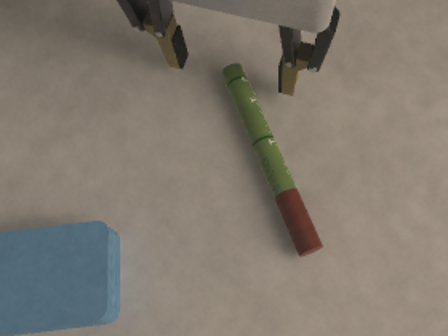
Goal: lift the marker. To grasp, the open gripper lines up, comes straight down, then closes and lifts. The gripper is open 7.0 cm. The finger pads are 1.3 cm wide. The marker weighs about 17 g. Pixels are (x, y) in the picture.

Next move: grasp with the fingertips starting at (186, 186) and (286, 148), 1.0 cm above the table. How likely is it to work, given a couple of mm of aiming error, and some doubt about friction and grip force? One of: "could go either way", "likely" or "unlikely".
could go either way
